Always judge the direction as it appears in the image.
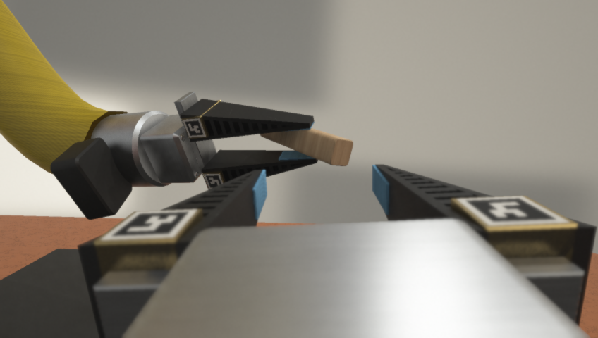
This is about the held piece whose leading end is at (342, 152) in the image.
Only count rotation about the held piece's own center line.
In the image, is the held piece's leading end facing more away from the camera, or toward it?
Toward

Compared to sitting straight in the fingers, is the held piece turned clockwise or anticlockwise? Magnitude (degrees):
Clockwise, 30°

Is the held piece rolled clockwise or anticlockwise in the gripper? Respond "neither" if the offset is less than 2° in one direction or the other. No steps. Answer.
Clockwise
